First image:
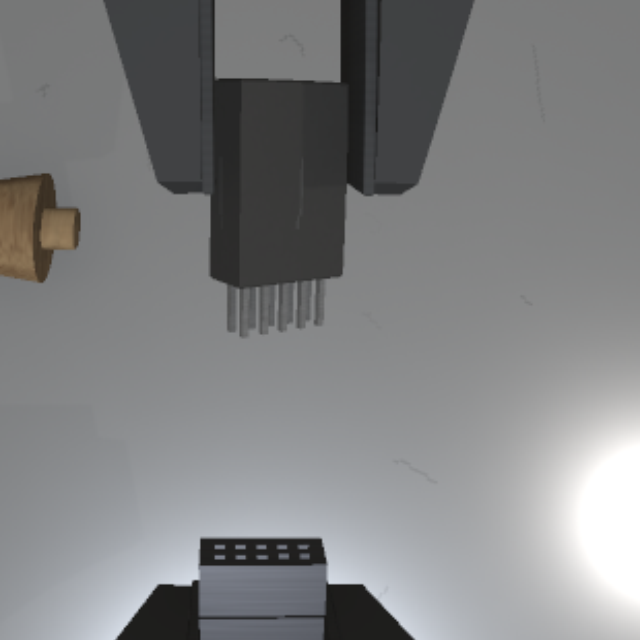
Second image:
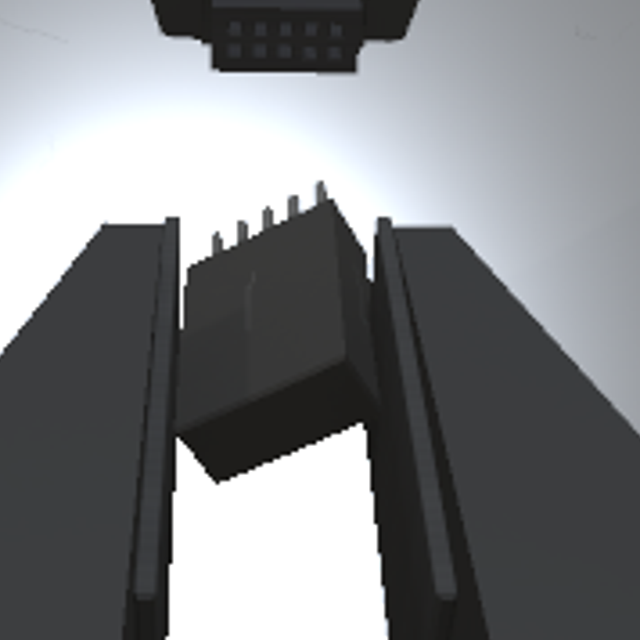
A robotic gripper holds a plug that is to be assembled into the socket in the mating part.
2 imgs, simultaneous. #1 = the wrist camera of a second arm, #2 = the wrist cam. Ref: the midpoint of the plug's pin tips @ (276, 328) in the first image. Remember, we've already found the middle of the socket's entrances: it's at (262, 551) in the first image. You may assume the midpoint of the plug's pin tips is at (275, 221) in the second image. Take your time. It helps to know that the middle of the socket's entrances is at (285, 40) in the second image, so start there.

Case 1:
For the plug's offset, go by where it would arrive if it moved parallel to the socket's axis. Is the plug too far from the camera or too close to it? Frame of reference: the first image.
Too far from the camera, by 3.7 mm.
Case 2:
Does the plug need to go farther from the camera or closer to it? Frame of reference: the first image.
Closer to the camera, by 3.7 mm.
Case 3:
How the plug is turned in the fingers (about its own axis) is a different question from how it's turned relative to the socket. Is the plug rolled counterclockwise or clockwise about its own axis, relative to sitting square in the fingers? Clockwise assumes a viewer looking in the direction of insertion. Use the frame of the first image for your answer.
counterclockwise
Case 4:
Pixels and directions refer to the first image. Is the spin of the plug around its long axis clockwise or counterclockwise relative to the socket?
counterclockwise
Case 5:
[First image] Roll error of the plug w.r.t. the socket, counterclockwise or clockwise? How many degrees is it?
30.9° counterclockwise
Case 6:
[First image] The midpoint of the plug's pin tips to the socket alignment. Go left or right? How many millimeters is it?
1.1 mm left
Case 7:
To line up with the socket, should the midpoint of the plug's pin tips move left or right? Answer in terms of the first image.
left
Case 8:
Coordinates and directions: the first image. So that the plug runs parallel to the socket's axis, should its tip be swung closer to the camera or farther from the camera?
closer
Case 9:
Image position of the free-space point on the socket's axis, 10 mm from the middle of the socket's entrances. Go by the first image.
(263, 473)
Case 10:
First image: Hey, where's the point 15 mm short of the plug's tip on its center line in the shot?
(279, 196)
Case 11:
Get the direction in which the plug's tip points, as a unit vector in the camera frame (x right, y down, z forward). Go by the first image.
[-0.01, 0.91, 0.41]
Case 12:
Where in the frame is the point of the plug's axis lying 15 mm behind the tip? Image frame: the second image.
(276, 321)
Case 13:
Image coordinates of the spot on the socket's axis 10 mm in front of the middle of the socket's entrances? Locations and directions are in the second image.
(287, 91)
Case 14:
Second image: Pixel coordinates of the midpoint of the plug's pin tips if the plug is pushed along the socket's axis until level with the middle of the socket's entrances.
(271, 71)
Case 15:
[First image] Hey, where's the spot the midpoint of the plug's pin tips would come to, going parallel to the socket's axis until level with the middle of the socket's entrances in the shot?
(271, 538)
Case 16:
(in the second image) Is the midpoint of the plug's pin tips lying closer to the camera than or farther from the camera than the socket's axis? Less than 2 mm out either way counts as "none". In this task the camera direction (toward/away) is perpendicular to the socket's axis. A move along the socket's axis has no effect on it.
farther
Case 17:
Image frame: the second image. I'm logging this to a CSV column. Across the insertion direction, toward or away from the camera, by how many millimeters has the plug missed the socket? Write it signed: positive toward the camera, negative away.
-3.5
